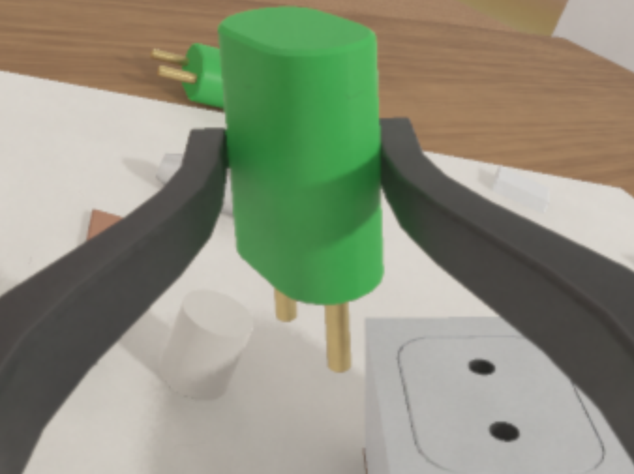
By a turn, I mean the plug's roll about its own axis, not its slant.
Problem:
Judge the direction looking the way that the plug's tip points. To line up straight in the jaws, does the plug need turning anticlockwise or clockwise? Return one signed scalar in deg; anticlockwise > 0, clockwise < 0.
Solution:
-29
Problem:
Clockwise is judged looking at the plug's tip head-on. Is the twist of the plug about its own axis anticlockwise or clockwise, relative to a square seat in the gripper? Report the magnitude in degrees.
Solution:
clockwise, 29 deg
